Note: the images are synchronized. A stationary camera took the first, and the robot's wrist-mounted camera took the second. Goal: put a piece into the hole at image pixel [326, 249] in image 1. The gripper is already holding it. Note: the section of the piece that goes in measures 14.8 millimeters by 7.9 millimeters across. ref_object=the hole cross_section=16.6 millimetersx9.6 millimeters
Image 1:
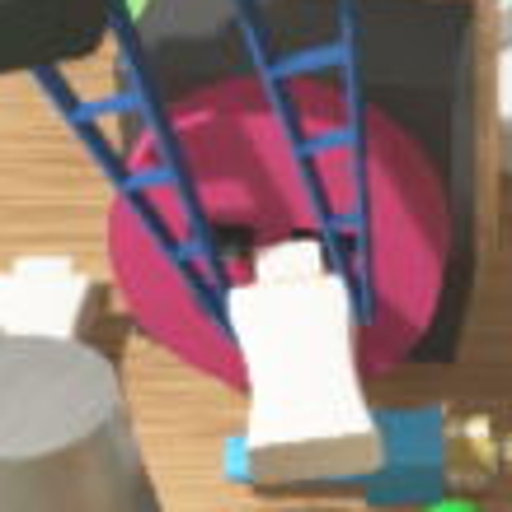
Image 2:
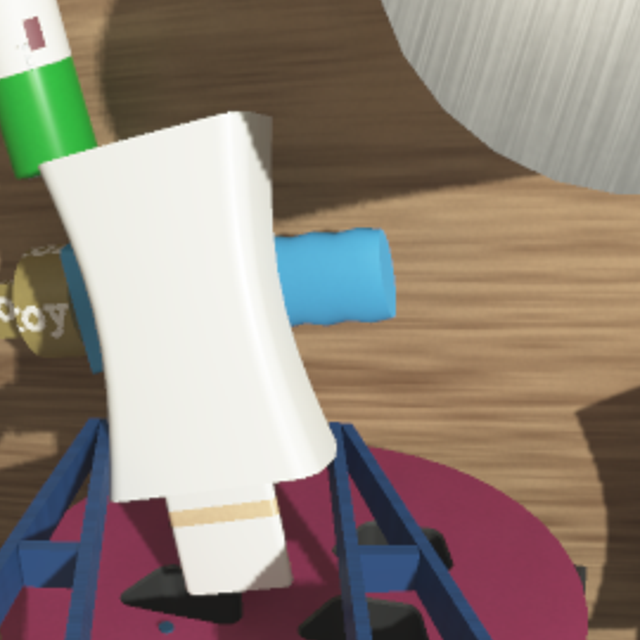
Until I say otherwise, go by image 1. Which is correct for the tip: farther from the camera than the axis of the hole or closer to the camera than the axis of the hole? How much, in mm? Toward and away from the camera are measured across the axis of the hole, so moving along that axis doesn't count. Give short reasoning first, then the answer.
Image 1: tip at [287, 255], hole at [326, 249]
Image 2: tip at [248, 581], hole at [188, 591]
Let g be the gap along the axis, d the offset away from image 1's camera, and s the offset to the right in image 1
s ≈ -8.0 mm
In image 1 it looks 4.3 mm out along the axis: 0.57 g + 0.82 d + 0.01 s = 4.3
In image 2 it looks 7.9 mm across the axis (right is positive): 0.67 d - 0.74 s = 7.9
Solving: g = 3.4 mm, d = 3.0 mm
Answer: 3.0 mm farther
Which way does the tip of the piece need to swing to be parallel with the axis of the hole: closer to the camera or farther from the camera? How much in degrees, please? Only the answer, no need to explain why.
11° farther
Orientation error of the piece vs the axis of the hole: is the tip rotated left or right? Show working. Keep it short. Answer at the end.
Tip at [287, 255]
50 mm back along its center line: [310, 427]
If it were straight, that would be at [242, 381]
The difference has a component of 79.7 px right
At about 4.63 px/mm, that's 79.7 / 4.63 = 17.2 mm
Its back end leans asin(17.2 / 50) = 20° that way, so its tip points left
Answer: Left
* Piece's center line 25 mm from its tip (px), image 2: [207, 397]
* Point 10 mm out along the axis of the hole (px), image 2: [183, 532]
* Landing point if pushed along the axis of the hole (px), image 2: [249, 601]
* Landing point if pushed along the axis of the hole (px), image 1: [290, 247]
